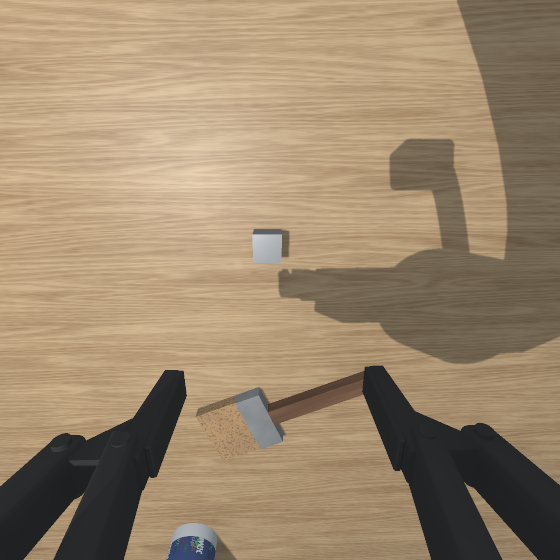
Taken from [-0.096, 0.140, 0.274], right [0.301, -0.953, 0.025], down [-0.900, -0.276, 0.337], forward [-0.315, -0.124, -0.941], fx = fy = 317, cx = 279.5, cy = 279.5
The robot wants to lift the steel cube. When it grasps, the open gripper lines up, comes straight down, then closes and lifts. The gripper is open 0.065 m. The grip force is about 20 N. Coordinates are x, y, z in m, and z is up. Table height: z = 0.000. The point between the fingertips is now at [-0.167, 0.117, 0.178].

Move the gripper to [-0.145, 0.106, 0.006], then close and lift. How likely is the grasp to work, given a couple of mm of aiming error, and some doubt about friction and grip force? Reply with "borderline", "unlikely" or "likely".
borderline

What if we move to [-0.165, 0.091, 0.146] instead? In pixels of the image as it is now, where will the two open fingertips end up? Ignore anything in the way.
[258, 348] and [395, 346]

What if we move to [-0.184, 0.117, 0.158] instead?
[188, 385] and [335, 382]
